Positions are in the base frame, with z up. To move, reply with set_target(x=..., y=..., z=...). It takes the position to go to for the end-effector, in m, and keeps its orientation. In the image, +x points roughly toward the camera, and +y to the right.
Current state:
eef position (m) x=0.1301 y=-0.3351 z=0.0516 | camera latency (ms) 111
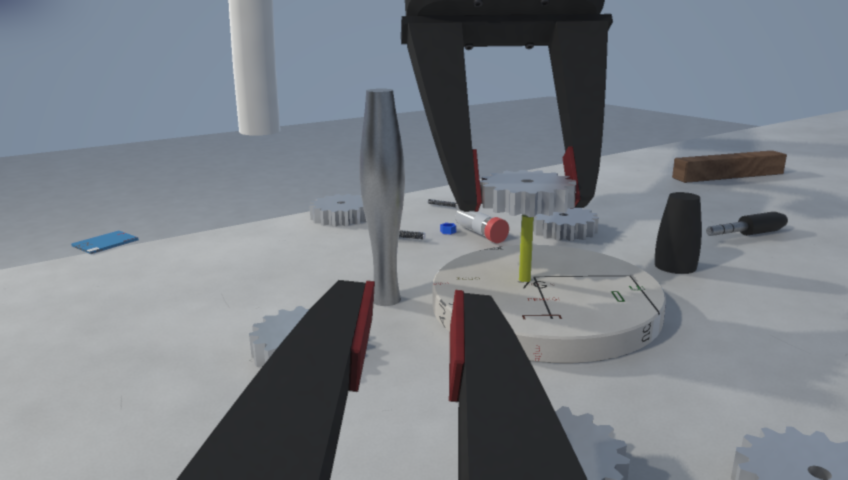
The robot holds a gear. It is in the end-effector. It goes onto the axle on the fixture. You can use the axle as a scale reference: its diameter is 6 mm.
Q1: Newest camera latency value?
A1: 111 ms
